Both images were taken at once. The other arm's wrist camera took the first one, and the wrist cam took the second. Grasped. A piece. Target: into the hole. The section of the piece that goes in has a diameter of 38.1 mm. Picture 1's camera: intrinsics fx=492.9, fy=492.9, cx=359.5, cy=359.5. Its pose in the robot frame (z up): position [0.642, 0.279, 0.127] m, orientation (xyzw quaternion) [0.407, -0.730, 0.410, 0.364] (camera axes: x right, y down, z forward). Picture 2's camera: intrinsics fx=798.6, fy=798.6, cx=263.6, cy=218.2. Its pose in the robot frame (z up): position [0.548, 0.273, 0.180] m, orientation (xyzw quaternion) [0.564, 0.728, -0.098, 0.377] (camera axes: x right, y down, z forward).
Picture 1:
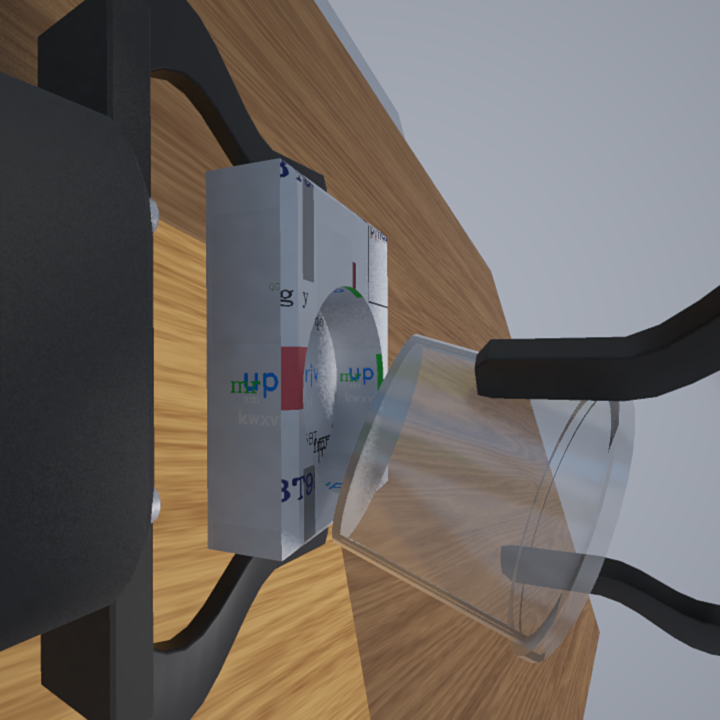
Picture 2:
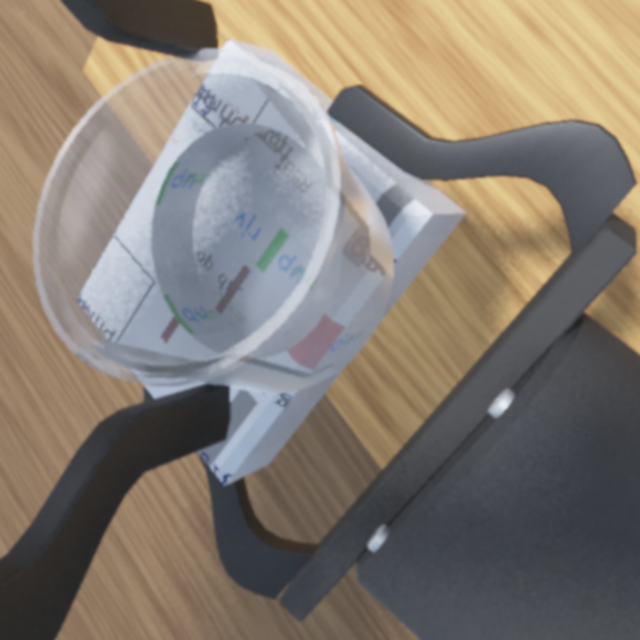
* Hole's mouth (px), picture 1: (351, 389)
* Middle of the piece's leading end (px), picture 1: (380, 436)
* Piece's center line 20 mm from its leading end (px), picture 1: (491, 482)
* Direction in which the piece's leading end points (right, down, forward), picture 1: [-0.91, -0.34, 0.24]
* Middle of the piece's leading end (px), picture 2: (279, 273)
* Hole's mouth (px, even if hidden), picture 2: (238, 241)
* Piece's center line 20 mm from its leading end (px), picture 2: (221, 236)
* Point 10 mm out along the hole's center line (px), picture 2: (204, 243)
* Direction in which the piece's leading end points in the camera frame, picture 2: [0.42, 0.32, 0.85]
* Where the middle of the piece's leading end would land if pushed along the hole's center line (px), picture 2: (317, 268)
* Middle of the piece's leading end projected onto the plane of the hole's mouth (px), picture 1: (318, 433)
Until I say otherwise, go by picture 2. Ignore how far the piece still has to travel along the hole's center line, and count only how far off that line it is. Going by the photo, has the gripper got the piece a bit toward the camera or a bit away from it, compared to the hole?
A bit toward the camera, 16.2 mm.
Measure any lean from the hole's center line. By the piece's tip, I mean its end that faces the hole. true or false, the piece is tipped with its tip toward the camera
false
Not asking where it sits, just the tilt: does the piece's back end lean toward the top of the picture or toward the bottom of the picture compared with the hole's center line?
Up
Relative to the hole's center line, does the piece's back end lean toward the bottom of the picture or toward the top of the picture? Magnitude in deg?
Up, 18.5°
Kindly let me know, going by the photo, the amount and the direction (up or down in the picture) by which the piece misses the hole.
Down, 6.1 mm
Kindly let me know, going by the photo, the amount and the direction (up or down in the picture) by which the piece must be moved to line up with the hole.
Up, 6.1 mm
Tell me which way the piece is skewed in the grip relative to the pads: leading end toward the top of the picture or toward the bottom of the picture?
Down
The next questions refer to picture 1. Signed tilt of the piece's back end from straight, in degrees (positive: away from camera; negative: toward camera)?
+8.9°
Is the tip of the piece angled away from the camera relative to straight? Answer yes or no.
no
